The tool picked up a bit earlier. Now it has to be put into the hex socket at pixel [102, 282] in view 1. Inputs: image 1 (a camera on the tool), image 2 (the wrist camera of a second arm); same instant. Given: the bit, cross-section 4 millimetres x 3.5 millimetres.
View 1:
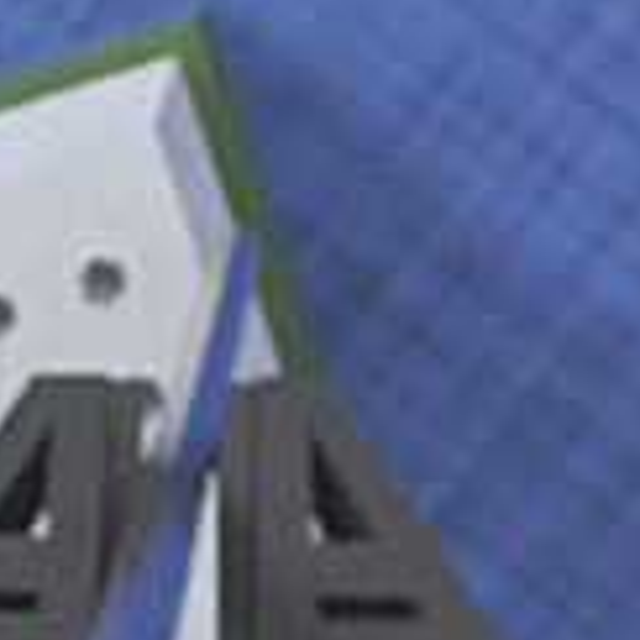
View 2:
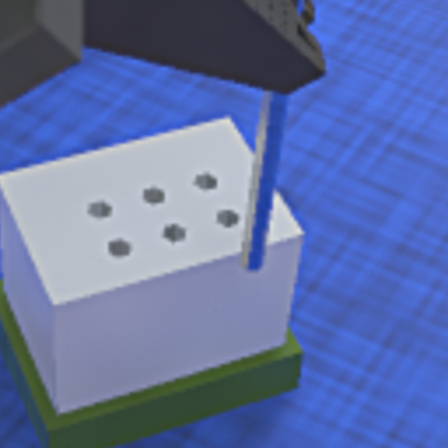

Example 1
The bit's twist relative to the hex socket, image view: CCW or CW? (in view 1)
CW
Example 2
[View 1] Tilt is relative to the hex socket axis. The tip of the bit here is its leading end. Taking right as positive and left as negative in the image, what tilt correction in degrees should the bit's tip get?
-2°
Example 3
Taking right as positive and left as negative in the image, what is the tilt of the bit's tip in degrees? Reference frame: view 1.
2°
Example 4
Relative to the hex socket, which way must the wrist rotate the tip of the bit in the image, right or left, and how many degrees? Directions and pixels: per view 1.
Left, 2 degrees
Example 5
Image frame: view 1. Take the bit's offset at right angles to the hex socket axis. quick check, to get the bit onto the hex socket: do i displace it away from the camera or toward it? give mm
away from the camera, 5 mm
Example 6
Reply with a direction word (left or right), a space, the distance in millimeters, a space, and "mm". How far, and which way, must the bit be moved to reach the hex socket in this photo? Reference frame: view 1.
left 10 mm
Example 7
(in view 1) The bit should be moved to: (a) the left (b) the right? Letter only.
a
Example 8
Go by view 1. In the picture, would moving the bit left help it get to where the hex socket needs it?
Yes
